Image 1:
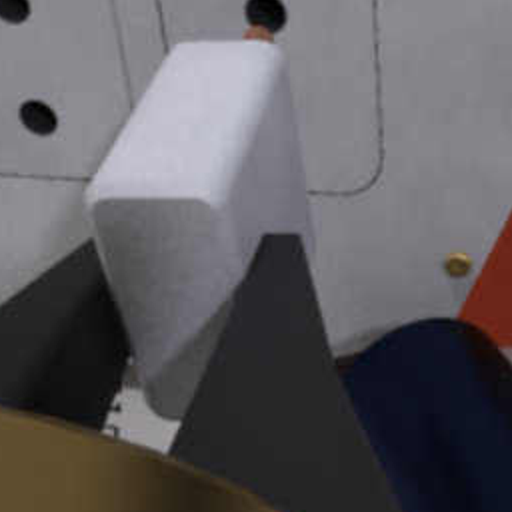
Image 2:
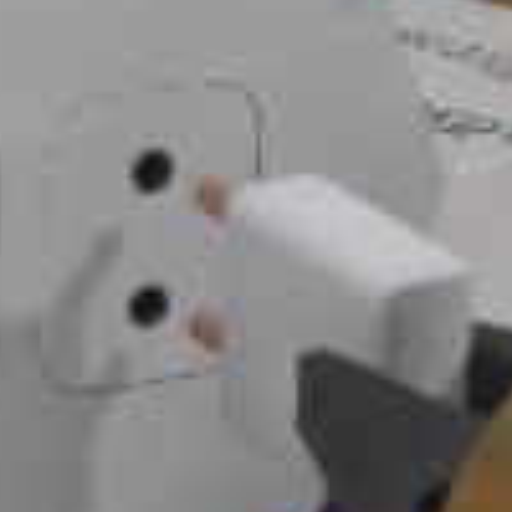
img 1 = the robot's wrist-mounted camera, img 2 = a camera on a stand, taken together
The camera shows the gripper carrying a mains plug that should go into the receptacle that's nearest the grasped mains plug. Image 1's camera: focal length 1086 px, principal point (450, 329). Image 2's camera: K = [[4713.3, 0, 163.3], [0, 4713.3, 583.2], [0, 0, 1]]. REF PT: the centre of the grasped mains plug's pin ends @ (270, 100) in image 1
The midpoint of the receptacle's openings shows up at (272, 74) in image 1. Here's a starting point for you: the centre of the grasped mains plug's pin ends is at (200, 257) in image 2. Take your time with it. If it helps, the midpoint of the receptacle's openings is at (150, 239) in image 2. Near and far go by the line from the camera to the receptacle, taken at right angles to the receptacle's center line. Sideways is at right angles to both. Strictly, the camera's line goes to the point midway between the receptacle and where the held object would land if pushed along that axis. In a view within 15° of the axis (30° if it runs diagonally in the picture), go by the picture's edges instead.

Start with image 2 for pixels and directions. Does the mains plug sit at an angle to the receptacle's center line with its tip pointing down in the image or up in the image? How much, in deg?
up, 1°

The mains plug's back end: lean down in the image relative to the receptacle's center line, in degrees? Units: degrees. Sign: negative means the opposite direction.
1

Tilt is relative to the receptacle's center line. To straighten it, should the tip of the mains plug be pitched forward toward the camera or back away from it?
The tip should be pitched back away from the camera.

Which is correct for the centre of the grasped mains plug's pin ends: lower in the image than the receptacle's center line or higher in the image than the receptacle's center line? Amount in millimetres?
higher, 1.3 mm

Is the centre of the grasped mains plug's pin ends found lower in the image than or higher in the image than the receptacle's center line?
higher

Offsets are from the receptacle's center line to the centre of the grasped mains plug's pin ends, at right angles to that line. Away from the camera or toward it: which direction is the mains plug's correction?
Toward the camera.

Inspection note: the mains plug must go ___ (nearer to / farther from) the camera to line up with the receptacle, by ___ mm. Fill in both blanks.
Nearer to, 1.7 mm

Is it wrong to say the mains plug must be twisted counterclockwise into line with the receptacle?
Yes

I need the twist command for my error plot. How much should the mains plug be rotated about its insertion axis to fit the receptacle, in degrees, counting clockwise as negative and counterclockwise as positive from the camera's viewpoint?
-2°
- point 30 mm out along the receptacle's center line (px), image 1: (214, 165)
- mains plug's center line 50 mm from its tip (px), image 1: (183, 313)
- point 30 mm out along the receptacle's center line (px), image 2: (264, 307)
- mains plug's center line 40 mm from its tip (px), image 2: (372, 364)
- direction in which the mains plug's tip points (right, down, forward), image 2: [-0.54, -0.39, 0.75]
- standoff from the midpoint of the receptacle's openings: 9.6 mm
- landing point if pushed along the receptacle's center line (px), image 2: (165, 236)
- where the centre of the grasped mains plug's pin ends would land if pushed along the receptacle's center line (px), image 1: (286, 73)
